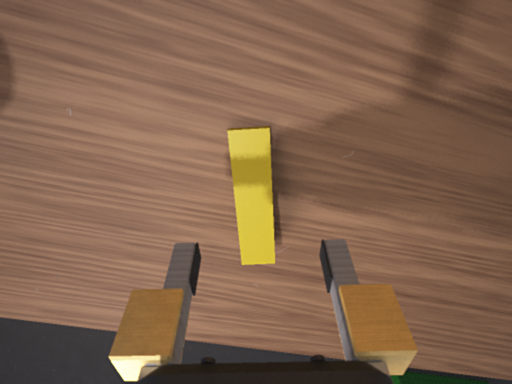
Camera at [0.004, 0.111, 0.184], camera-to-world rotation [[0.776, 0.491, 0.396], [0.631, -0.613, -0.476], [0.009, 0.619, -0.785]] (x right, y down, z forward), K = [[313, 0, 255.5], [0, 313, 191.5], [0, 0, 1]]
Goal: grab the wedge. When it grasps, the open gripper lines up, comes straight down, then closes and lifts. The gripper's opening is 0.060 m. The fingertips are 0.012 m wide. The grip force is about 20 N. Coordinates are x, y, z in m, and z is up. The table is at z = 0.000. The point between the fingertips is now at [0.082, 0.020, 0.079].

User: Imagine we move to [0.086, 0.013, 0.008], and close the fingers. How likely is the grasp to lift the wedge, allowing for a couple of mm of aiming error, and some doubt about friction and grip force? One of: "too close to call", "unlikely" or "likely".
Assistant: too close to call

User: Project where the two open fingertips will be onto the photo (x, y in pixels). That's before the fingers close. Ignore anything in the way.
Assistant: [212, 180] and [299, 178]

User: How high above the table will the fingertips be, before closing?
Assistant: 0.008 m
